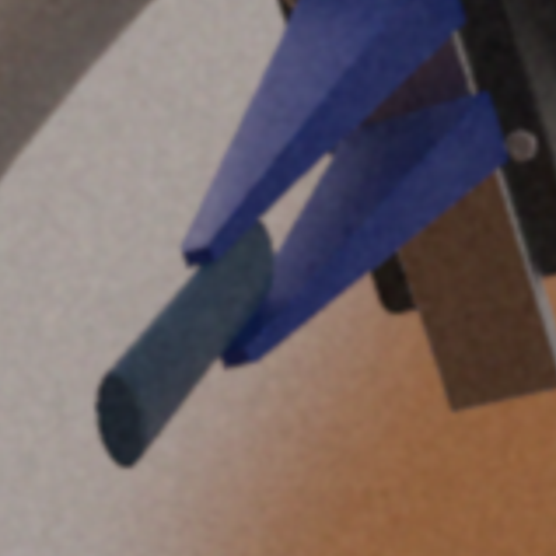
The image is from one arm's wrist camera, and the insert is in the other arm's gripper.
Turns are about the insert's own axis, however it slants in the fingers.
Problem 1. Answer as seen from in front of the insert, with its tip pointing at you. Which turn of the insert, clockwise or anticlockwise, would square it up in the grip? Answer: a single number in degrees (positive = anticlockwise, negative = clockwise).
16
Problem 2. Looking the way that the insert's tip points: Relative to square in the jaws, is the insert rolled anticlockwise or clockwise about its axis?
Anticlockwise
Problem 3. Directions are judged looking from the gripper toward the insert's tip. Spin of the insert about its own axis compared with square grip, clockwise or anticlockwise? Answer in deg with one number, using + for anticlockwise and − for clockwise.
16
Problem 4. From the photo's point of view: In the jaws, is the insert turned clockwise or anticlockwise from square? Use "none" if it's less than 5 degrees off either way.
Clockwise
